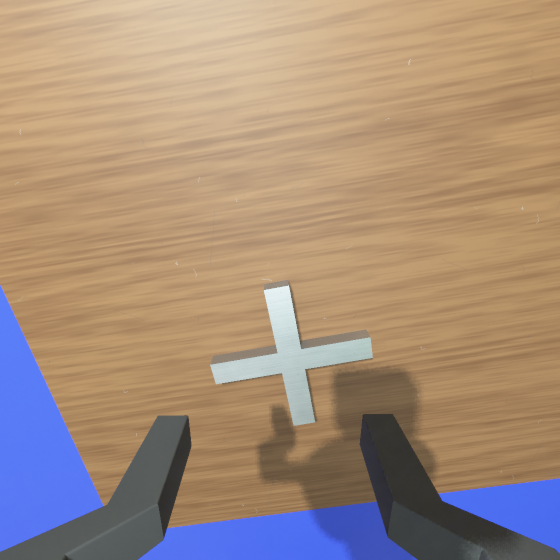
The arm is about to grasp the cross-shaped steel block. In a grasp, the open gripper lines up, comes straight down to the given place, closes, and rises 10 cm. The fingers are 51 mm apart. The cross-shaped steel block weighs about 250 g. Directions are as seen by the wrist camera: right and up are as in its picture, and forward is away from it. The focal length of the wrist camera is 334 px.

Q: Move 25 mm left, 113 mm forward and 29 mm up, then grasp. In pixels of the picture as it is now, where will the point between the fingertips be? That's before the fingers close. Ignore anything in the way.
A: (238, 304)

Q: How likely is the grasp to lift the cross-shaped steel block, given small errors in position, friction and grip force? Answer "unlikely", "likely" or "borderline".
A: unlikely
